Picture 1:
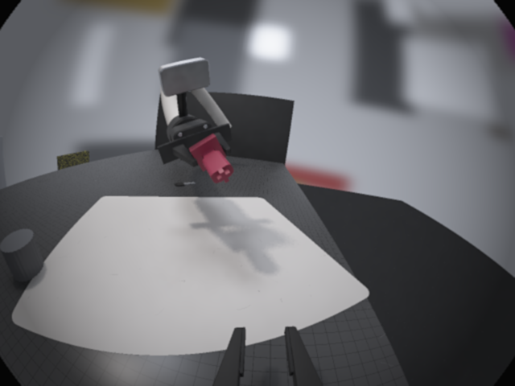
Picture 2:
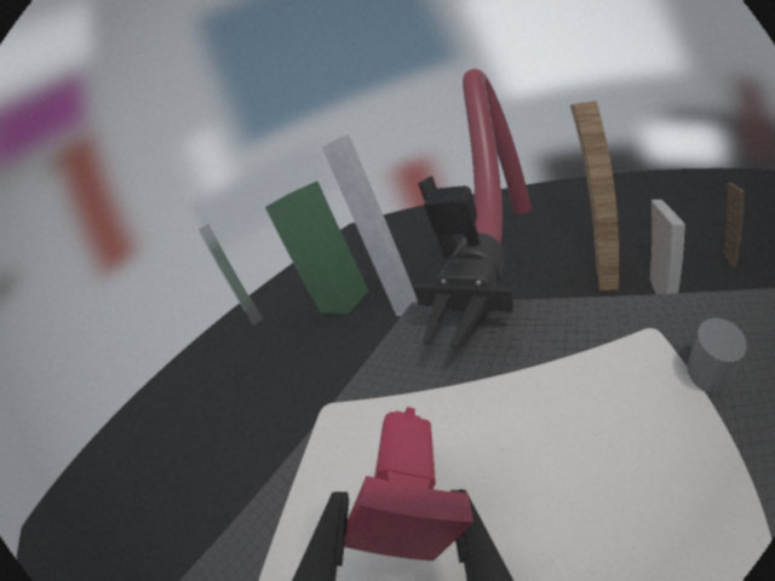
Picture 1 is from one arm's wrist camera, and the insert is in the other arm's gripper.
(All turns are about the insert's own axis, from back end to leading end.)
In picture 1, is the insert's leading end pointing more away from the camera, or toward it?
toward
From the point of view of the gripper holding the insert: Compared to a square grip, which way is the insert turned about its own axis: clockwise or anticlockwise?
clockwise
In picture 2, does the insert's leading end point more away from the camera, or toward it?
away
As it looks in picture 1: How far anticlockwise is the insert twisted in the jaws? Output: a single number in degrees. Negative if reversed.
+16
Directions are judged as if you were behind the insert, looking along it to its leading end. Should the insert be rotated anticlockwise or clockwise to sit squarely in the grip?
anticlockwise
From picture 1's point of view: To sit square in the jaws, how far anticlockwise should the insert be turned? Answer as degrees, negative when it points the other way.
-16
